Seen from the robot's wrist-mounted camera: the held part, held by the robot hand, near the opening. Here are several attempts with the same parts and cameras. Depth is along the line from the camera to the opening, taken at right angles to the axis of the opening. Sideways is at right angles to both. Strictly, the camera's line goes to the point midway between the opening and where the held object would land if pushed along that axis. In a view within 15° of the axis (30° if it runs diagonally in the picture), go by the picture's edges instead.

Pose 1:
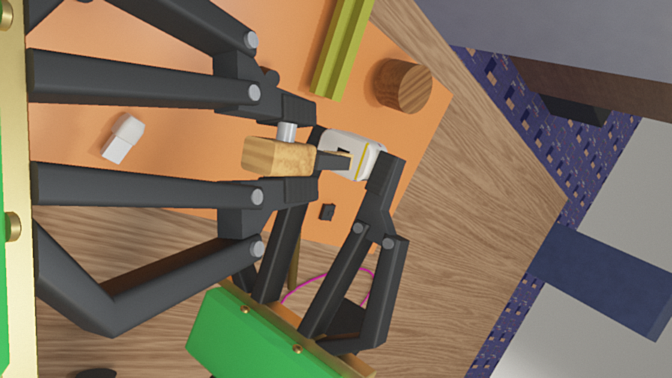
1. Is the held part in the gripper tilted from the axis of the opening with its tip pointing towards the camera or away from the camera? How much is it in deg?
0°
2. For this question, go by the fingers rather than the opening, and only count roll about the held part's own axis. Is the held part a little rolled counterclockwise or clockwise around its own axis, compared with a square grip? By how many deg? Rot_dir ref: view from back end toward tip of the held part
Clockwise, 14°

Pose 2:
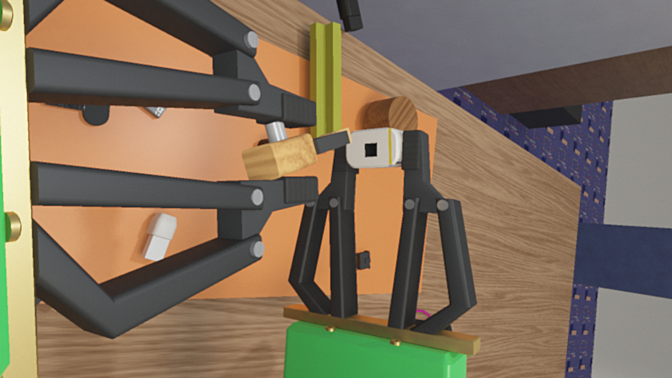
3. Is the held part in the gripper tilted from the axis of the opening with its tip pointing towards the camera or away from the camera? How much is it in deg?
Away, 3°
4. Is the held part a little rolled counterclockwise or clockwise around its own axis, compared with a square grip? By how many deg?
Counterclockwise, 8°

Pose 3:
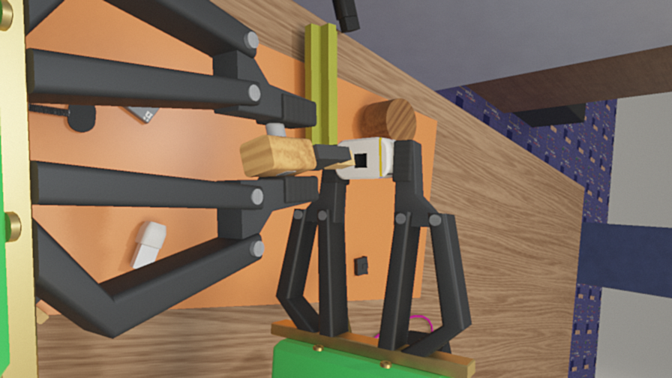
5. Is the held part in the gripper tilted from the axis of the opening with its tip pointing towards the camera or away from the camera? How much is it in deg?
0°
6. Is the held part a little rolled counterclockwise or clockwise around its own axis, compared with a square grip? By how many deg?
Counterclockwise, 14°

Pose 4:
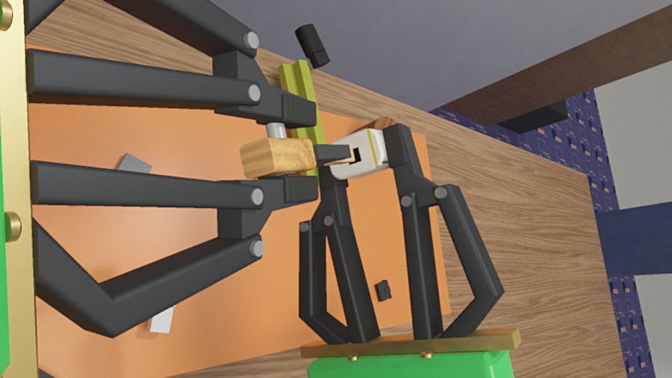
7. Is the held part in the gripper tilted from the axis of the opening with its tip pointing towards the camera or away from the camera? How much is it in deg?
0°
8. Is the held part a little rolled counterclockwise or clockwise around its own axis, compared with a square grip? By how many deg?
Counterclockwise, 10°

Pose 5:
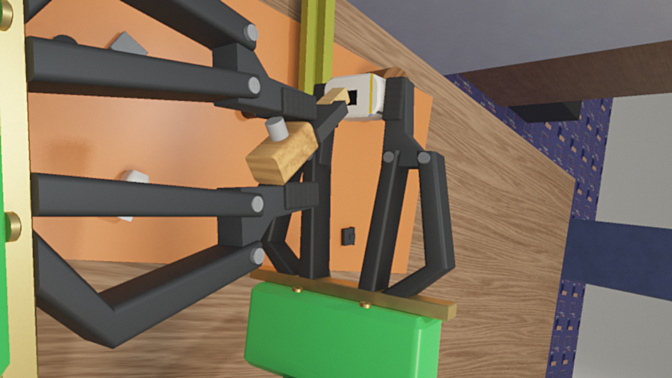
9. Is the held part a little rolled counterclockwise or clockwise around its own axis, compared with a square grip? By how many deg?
Clockwise, 6°

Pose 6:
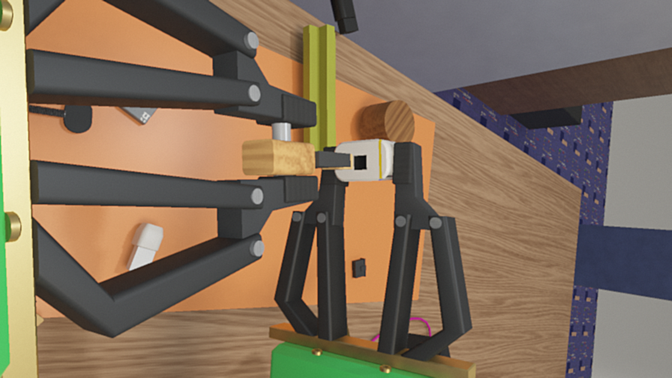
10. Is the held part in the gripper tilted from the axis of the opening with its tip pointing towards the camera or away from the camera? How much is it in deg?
0°
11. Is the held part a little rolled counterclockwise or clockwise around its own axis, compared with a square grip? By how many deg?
0°

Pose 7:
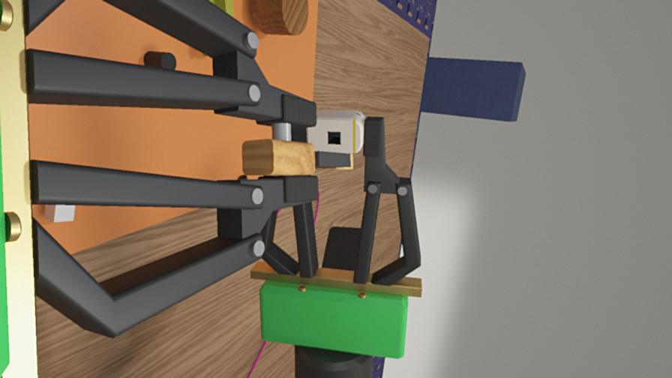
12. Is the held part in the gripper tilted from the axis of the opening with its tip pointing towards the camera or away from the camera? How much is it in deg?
Away, 10°
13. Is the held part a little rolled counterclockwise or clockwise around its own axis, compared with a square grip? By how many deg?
0°

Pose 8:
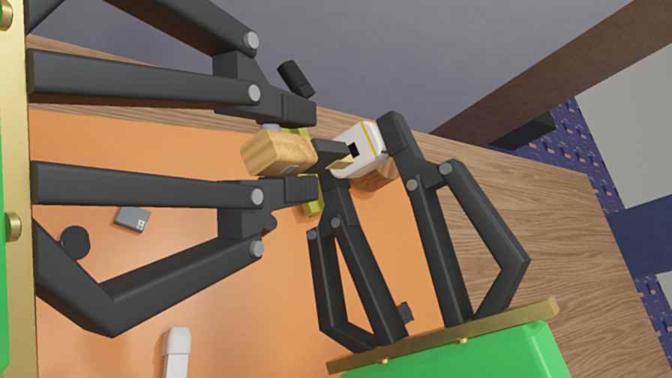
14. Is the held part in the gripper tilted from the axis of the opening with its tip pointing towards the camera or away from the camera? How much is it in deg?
0°
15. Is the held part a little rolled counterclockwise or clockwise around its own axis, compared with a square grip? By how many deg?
Counterclockwise, 27°
